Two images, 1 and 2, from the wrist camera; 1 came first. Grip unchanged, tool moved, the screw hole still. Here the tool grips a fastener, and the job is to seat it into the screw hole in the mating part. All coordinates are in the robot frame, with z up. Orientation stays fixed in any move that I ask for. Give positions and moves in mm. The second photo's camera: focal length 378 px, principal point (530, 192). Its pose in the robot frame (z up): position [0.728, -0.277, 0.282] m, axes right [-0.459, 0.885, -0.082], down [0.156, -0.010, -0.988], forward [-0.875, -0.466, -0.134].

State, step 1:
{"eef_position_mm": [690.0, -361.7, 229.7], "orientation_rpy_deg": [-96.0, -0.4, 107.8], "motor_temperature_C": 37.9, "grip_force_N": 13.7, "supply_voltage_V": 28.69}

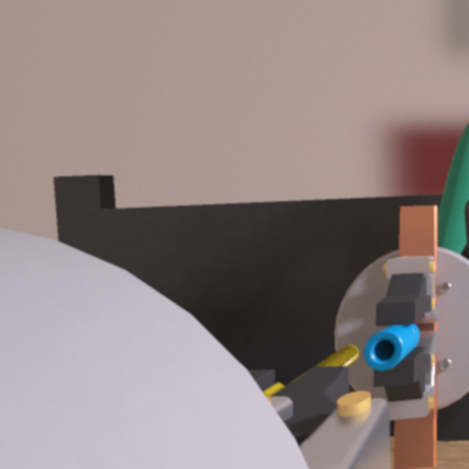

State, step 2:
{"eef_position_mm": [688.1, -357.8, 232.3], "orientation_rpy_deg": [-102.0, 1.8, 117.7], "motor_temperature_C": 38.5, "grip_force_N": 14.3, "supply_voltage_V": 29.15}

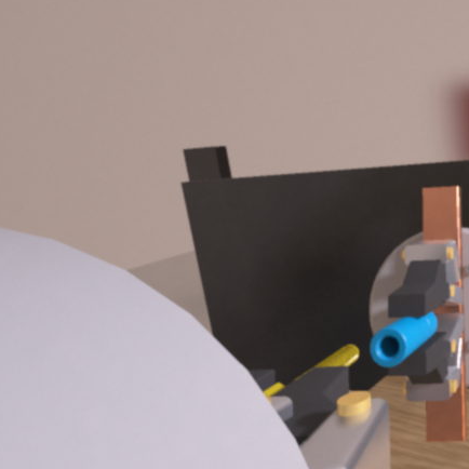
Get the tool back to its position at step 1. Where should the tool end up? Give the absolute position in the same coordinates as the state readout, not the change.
[690.0, -361.7, 229.7]

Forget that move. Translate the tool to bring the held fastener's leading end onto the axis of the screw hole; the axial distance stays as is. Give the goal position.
[685.7, -351.9, 230.9]
